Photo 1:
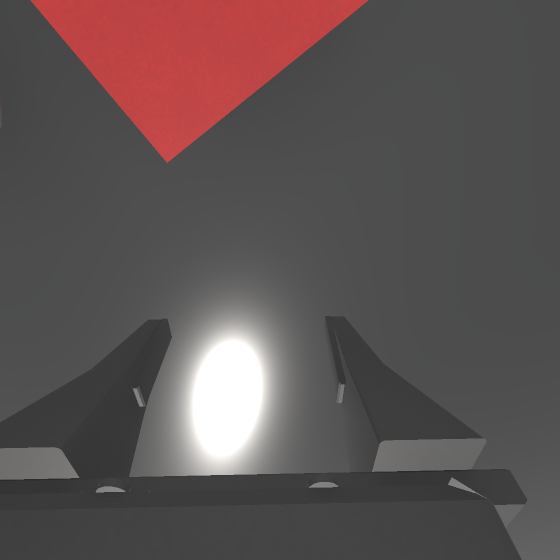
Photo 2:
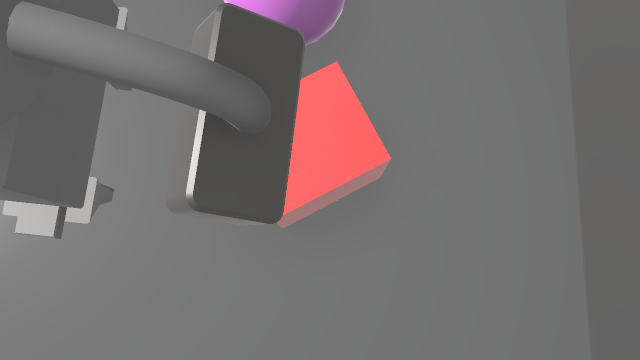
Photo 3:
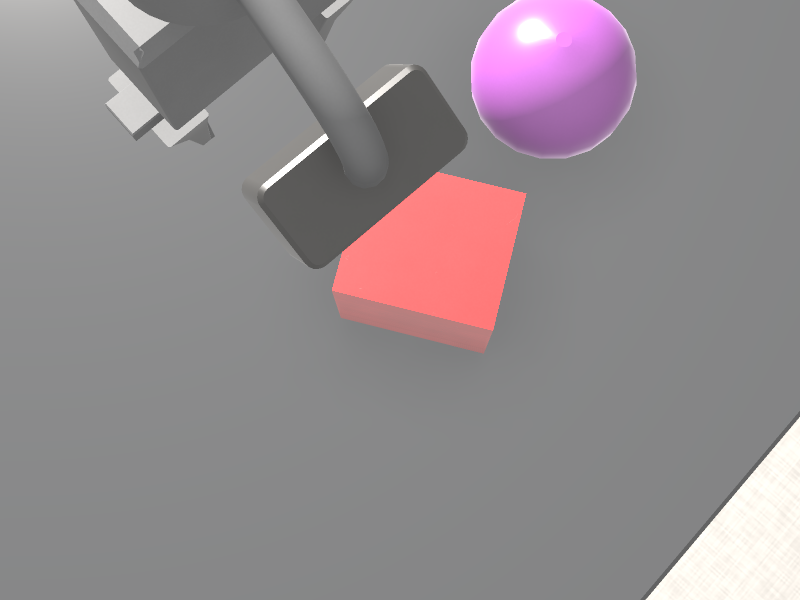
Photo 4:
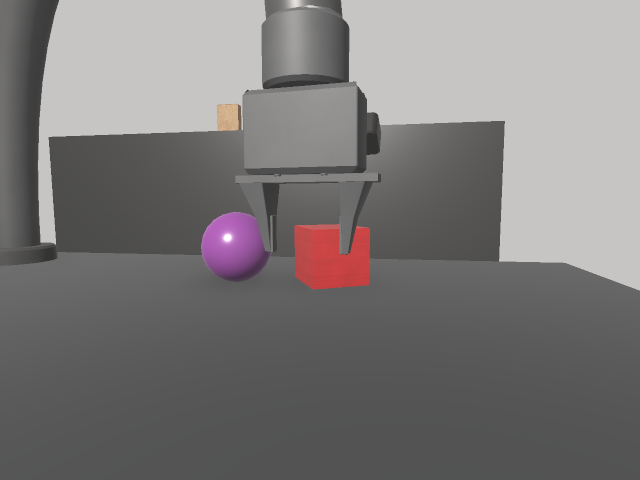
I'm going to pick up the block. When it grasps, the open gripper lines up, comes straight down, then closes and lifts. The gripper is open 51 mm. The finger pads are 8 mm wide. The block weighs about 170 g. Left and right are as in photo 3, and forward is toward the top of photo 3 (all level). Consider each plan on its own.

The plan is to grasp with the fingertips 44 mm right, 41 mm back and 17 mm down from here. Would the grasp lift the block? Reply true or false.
false

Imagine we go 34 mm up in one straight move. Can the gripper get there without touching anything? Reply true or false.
true
